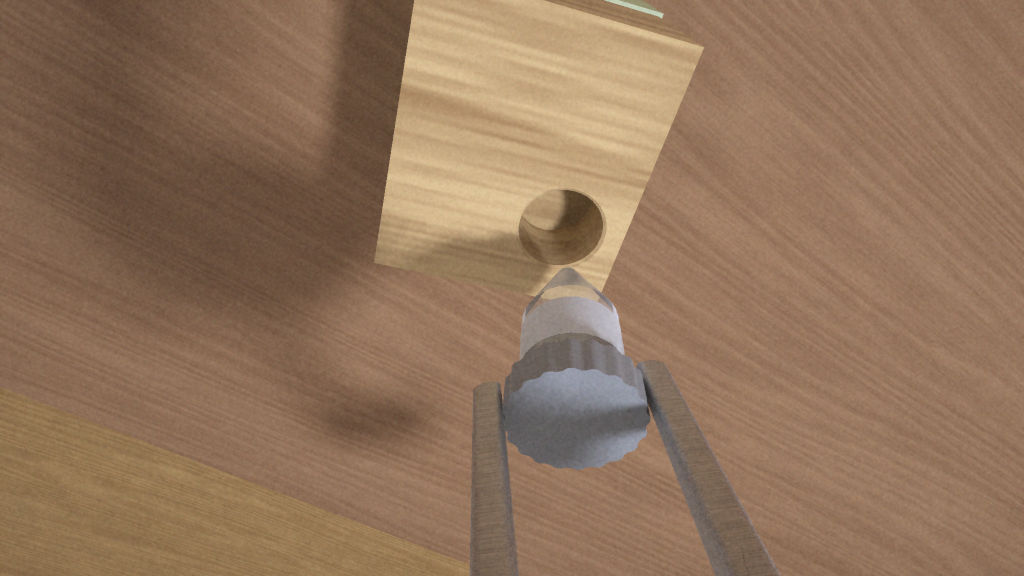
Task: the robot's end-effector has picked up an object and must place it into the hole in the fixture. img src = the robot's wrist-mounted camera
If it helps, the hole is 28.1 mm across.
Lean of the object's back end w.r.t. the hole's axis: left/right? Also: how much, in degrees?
left, 4 degrees
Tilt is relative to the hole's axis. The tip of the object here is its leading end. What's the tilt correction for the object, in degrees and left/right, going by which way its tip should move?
4° left
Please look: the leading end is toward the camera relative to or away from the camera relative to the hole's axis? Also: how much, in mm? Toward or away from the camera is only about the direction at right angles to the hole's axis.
away, 8.7 mm
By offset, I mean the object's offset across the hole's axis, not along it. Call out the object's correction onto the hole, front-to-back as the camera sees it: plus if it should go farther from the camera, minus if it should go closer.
-8.7 mm
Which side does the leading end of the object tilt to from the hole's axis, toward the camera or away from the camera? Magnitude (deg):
toward, 1 degree
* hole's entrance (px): (561, 230)
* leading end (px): (567, 276)
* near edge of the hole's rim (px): (553, 192)
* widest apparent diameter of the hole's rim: 85 px
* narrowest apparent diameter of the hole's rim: 74 px
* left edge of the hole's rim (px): (519, 238)
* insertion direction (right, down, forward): [-0.02, -0.55, 0.83]
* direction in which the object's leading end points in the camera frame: [0.05, -0.57, 0.82]
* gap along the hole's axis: 14.6 mm
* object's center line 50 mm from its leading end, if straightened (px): (587, 385)
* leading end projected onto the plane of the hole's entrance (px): (563, 253)
